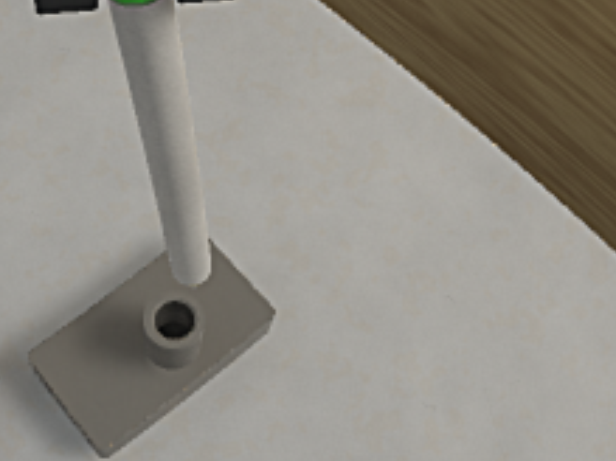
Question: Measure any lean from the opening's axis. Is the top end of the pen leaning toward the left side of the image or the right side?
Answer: Left side
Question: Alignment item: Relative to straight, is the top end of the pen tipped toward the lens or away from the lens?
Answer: The top end is tipped 2° away from the lens.
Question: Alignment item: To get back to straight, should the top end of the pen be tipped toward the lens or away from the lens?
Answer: The top end should be tipped 2° toward the lens.
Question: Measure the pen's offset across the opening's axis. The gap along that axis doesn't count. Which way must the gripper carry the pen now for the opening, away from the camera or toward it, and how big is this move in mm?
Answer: Toward the camera, 1.6 mm.
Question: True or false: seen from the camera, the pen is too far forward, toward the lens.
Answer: False
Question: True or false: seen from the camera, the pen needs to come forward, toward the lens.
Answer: True
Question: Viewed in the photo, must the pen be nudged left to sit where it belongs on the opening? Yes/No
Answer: Yes
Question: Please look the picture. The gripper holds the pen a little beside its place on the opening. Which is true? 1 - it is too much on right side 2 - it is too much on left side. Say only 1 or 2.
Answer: 1
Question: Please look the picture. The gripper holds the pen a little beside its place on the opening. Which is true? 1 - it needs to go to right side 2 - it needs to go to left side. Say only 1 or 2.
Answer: 2
